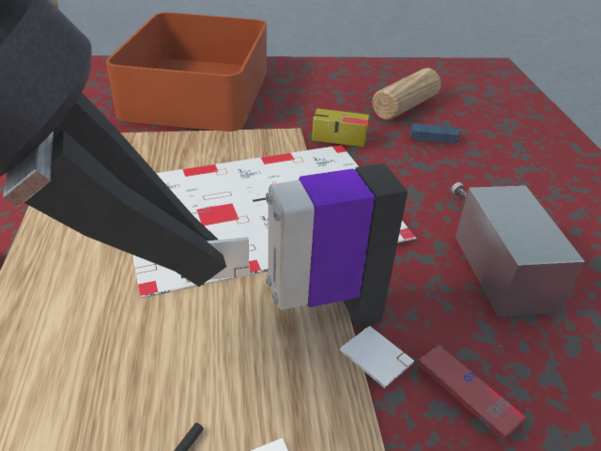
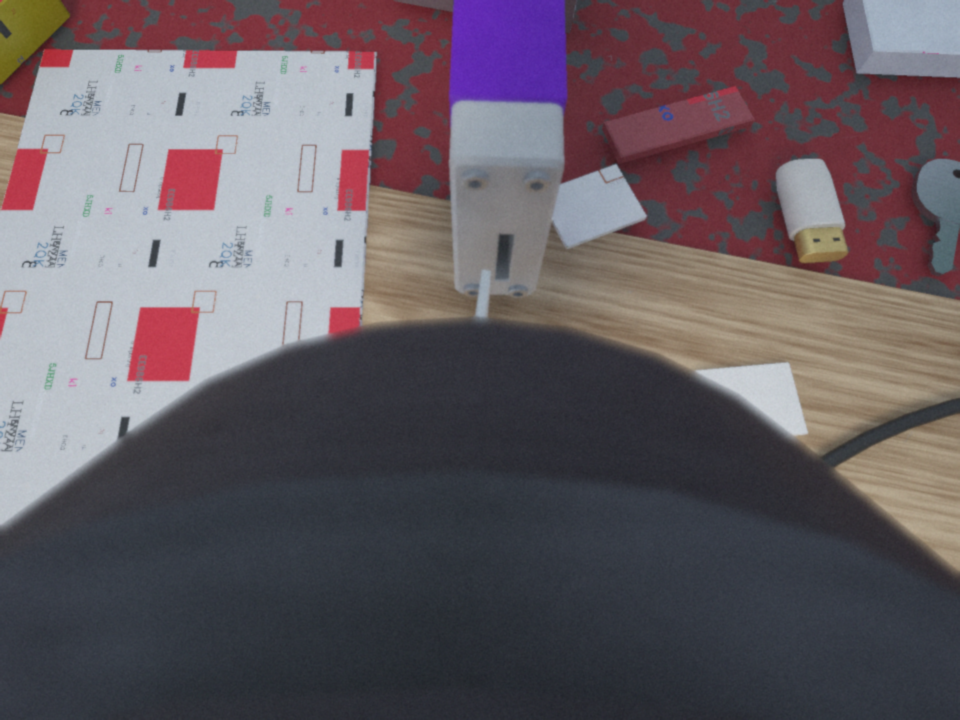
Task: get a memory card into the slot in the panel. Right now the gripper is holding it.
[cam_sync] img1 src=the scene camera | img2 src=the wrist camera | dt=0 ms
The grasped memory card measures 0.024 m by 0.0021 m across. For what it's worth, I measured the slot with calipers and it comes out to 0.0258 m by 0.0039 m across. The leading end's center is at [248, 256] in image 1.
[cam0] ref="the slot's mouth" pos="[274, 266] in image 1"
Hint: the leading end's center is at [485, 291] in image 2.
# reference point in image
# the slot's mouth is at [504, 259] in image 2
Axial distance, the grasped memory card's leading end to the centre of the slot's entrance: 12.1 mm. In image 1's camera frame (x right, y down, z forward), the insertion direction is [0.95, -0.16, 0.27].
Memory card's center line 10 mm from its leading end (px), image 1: [228, 258]
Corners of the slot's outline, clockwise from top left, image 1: [273, 244], [275, 249], [275, 286], [273, 281]
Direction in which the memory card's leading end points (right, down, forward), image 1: [0.98, -0.09, 0.19]
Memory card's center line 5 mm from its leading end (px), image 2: [482, 309]
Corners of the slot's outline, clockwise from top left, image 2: [498, 234], [514, 234], [508, 280], [494, 280]
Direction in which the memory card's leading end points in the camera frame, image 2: [0.13, -0.93, 0.33]
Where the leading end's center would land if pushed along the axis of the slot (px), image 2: [486, 249]
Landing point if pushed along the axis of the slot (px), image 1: [272, 252]
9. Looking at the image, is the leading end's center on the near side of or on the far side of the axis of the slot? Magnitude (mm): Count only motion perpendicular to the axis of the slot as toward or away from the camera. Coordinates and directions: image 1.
Far side, 0.2 mm
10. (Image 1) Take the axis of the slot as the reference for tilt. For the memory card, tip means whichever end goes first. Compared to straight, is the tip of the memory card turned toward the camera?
Yes
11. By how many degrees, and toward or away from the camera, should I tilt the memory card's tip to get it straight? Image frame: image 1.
4 degrees, away from the camera.
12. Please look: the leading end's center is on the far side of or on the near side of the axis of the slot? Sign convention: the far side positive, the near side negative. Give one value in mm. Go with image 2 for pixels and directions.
-5.2
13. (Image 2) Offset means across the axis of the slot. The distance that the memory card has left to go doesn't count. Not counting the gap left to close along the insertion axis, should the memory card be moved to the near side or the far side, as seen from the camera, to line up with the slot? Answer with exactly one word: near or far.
far
